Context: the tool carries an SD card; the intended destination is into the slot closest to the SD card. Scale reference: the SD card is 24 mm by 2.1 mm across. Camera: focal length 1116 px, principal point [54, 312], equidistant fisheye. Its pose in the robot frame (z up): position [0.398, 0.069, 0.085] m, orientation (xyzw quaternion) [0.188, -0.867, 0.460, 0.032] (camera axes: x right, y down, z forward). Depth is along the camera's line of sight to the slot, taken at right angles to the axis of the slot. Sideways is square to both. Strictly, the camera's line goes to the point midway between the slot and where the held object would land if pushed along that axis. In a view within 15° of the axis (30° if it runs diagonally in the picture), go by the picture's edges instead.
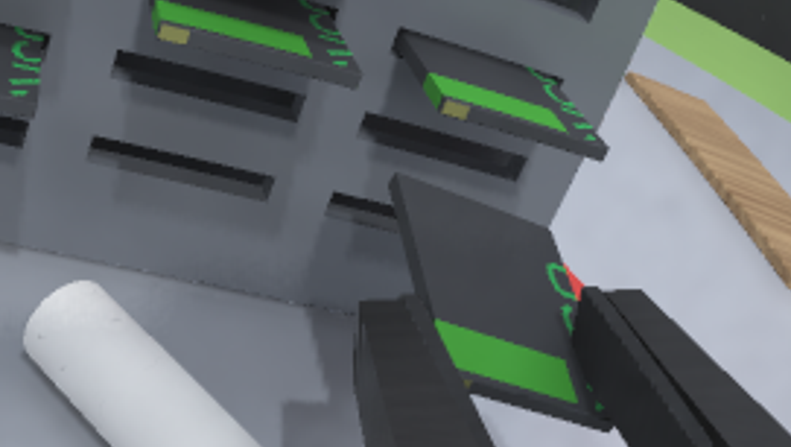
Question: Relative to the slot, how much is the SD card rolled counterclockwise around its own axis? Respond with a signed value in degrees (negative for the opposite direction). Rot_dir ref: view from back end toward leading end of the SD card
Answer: -6
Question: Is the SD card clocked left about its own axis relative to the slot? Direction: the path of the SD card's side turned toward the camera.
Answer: no
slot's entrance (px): [444, 147]
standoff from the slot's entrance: 18.5 mm
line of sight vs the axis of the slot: 33 degrees
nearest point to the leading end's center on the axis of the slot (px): [484, 216]
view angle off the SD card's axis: 43 degrees
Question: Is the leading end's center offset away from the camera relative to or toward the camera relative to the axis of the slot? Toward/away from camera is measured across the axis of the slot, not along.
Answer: toward
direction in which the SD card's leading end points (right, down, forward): [0.05, -0.72, 0.69]
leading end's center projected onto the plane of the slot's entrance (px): [432, 137]
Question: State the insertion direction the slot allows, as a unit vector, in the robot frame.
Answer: [0.29, -0.96, 0.00]
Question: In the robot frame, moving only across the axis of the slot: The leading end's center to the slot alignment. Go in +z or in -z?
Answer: -z
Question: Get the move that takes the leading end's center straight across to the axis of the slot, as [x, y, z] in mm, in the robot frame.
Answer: [-2.2, -0.7, -0.9]
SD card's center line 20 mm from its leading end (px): [508, 322]
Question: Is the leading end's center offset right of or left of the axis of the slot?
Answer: left
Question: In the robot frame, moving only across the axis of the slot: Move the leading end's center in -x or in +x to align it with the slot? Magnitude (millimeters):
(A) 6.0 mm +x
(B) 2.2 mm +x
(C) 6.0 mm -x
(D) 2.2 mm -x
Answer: D
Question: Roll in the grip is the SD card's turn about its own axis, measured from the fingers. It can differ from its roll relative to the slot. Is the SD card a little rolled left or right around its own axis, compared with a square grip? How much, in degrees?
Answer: 22 degrees right
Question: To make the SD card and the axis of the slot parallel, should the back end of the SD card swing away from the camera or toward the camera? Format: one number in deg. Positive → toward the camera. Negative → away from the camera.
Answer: 7
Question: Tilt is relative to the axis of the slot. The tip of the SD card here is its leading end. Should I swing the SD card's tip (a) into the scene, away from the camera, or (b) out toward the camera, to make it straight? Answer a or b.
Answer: a
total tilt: 10 degrees
